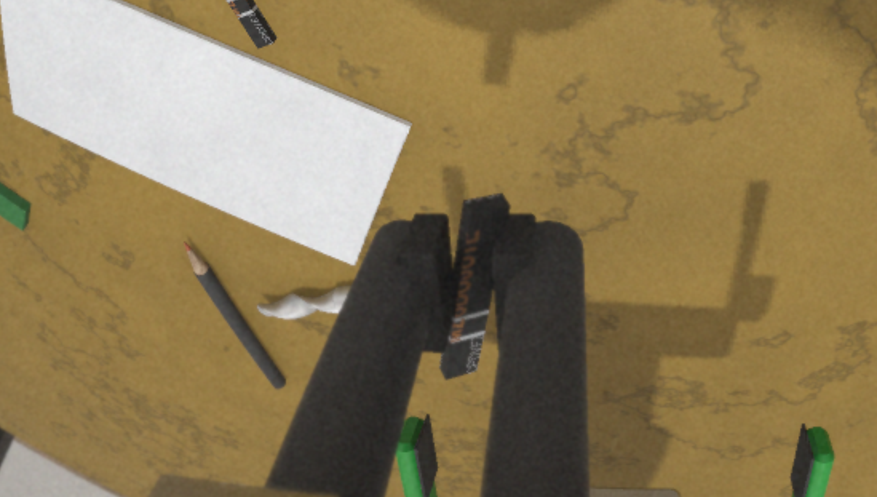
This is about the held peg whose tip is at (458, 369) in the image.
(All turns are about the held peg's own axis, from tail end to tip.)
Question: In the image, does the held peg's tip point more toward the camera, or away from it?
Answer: Away
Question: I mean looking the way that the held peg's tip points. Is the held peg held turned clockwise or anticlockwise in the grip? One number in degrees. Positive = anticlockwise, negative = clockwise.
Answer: 29
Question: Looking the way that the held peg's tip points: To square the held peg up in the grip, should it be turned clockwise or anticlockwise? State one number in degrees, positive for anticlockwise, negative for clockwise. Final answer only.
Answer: -29
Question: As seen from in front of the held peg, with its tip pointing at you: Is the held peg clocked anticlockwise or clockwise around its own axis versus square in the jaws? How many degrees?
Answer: 29° clockwise
